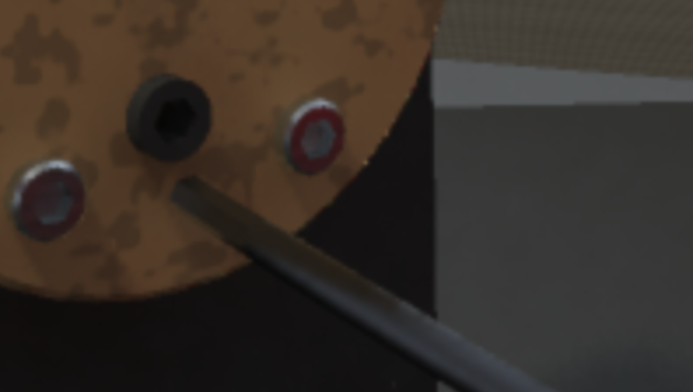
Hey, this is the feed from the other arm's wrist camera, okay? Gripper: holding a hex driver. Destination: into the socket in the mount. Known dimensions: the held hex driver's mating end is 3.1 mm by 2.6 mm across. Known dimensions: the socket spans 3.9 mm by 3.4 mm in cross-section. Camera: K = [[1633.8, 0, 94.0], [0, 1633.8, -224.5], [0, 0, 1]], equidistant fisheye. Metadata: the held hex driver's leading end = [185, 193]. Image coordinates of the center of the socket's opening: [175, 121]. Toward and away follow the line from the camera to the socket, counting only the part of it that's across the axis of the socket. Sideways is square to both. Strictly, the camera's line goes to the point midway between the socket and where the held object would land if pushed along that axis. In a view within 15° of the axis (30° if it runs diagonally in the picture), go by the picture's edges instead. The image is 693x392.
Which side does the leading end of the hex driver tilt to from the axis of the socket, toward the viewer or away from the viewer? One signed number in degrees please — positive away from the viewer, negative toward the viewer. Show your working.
Leading end at [185, 193]
30 mm back along its center line: [446, 356]
If it were straight, that would be at [445, 312]
The difference has a component of 20.9 px away from the viewer
At about 11.59 px/mm, that's 20.9 / 11.59 = 1.8 mm
Its tail end leans asin(1.8 / 30) = 3° that way, so its leading end points toward the viewer
=> -3
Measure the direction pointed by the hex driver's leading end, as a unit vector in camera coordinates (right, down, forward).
[-0.48, -0.13, 0.87]
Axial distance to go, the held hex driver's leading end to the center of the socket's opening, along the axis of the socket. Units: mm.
5.8 mm
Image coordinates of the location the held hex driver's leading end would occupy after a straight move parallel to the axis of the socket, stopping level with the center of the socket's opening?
[146, 174]
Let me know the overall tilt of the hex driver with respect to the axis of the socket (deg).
6 deg
